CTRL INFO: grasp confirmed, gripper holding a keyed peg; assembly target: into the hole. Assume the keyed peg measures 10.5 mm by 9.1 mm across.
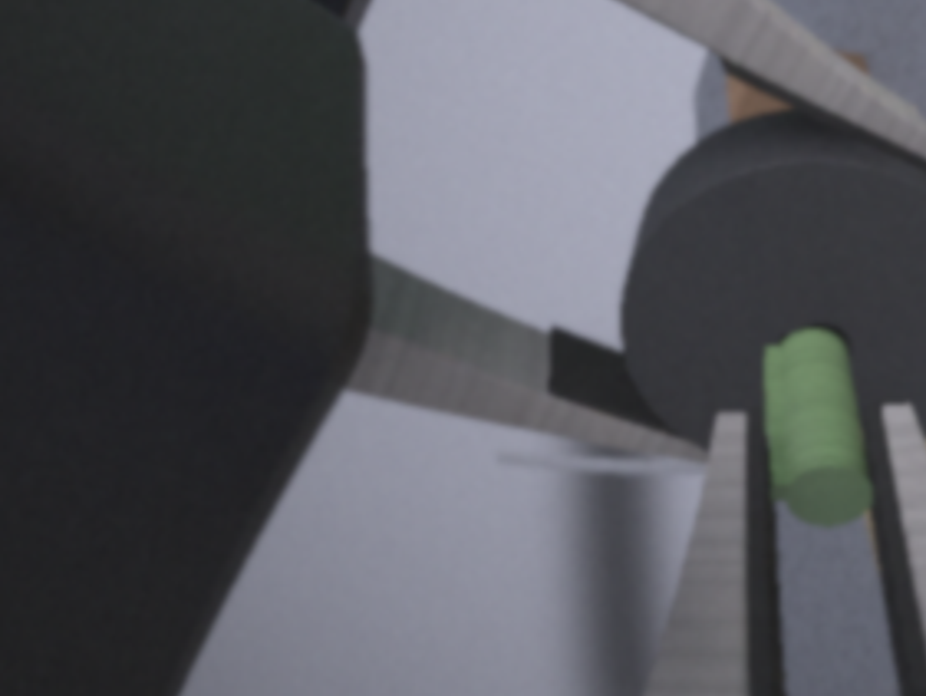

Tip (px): (812, 358)
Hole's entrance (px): (820, 350)
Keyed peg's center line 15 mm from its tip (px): (820, 430)
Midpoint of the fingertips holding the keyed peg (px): (818, 456)
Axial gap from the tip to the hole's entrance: 10.4 mm
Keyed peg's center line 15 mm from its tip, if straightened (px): (822, 431)
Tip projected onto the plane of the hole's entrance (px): (806, 316)
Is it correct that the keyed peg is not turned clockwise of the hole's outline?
Yes
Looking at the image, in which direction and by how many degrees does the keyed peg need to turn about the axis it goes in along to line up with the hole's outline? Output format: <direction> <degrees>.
clockwise 5
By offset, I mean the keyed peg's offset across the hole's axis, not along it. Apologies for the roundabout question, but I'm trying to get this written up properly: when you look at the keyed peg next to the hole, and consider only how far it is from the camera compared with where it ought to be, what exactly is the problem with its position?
It's too close to the camera
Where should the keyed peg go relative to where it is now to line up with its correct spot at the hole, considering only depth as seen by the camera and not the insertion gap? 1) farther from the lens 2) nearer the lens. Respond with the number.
1
